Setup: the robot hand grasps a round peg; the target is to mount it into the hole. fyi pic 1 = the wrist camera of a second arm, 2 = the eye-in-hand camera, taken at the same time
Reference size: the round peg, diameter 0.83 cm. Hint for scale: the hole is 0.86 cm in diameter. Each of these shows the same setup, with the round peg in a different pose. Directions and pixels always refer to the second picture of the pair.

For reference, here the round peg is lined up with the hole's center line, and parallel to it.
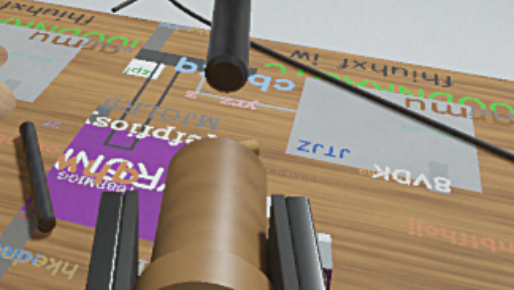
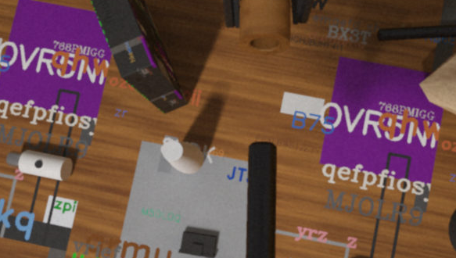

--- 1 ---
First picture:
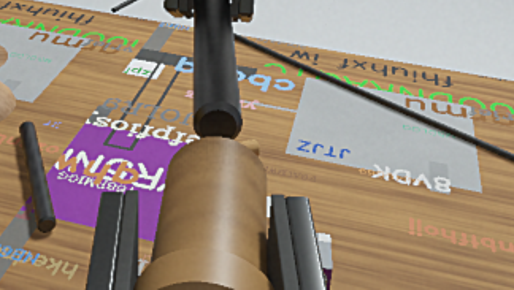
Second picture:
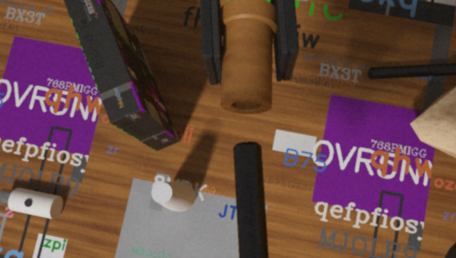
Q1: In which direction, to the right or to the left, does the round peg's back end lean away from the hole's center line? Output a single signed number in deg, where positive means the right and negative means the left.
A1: +5
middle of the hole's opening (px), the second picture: [246, 106]
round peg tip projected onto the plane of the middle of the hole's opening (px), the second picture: [248, 104]
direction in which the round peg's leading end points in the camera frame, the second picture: [-0.06, -0.99, 0.13]
